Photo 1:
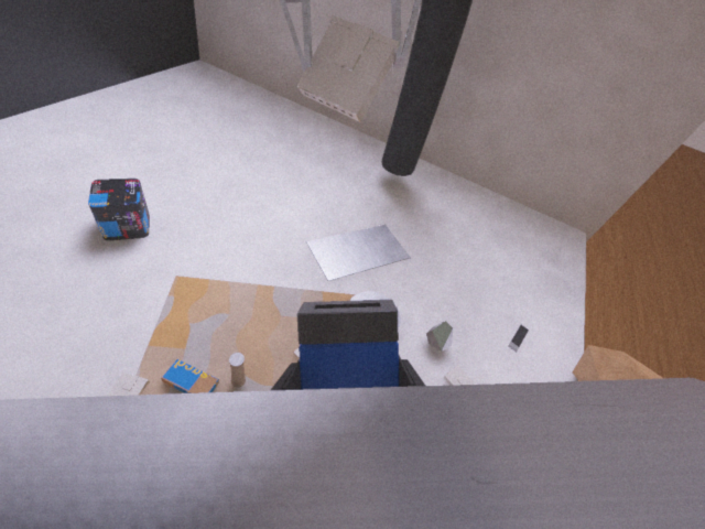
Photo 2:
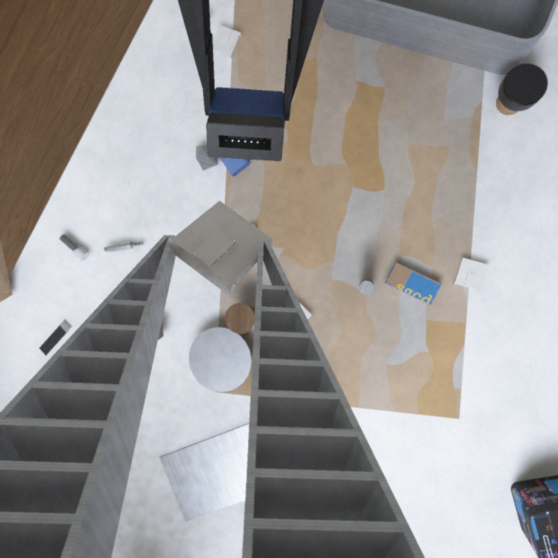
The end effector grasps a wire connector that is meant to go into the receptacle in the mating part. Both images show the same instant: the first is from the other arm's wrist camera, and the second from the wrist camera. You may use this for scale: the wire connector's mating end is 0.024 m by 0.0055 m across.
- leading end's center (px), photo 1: (328, 104)
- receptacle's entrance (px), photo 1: (347, 305)
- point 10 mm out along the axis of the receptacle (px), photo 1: (346, 279)
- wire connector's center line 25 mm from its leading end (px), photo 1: (365, 36)
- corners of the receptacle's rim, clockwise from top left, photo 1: (315, 304), (379, 302), (381, 306), (313, 308)
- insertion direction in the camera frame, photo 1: [0.04, 0.99, 0.12]
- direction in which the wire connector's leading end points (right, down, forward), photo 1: [-0.49, 0.87, 0.07]
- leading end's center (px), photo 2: (245, 224)
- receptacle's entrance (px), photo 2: (245, 142)
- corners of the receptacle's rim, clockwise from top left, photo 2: (218, 135), (271, 138), (270, 150), (218, 147)
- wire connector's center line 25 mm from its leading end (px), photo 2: (200, 265)
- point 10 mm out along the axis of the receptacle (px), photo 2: (243, 153)
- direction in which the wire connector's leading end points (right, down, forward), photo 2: [0.53, -0.59, 0.61]
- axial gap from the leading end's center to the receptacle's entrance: 70.7 mm
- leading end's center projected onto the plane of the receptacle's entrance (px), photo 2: (253, 132)
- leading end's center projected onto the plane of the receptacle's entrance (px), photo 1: (336, 309)
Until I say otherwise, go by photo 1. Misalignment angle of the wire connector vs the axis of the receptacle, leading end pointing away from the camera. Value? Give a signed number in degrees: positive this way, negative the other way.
-2
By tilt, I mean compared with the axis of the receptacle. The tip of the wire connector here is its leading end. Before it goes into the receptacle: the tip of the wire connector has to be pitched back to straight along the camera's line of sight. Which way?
Away from the lens
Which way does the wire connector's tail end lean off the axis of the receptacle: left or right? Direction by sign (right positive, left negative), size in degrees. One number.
32
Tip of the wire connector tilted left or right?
Left
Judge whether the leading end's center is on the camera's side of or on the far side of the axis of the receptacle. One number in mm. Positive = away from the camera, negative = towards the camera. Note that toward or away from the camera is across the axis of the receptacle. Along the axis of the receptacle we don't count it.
-5.1
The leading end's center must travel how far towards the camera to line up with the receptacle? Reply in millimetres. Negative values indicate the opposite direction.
-5.1
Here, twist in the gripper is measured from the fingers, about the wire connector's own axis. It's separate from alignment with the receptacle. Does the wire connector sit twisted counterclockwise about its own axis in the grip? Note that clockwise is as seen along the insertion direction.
no
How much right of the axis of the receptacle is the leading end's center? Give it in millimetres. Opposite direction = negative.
-4.0
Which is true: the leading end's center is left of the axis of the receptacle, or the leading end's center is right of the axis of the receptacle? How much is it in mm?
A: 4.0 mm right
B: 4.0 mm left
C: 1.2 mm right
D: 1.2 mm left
B
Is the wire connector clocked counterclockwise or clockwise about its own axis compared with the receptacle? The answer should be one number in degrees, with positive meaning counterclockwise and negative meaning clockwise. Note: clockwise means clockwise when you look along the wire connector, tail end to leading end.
-16
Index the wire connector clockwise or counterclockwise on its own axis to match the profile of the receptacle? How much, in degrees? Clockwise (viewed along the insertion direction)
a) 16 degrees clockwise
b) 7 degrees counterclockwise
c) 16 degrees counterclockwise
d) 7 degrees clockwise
c
